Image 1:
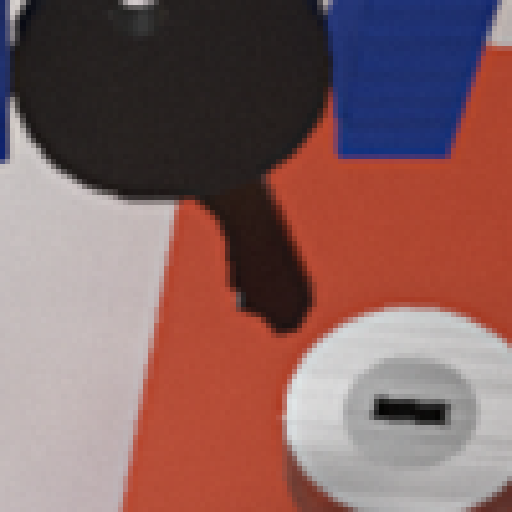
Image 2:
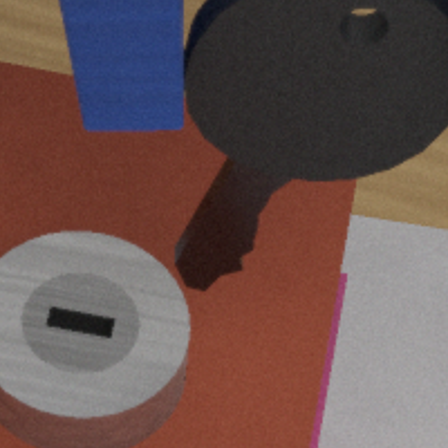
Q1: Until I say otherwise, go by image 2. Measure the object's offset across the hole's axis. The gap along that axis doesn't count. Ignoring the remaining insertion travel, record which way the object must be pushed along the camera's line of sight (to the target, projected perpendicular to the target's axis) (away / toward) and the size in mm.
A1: Away, 1.9 mm
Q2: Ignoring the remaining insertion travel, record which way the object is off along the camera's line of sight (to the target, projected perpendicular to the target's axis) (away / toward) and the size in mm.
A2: Toward, 1.9 mm
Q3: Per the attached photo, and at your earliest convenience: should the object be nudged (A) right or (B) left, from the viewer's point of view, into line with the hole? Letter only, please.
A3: B
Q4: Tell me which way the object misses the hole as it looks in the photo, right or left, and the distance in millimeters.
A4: Right, 11.7 millimeters
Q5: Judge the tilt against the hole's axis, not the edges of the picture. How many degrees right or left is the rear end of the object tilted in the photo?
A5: 17° right.
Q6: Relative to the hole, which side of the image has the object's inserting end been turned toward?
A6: Left
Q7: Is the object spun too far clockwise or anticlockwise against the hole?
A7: anticlockwise
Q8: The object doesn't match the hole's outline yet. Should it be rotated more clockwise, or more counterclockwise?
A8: It should be rotated more clockwise.
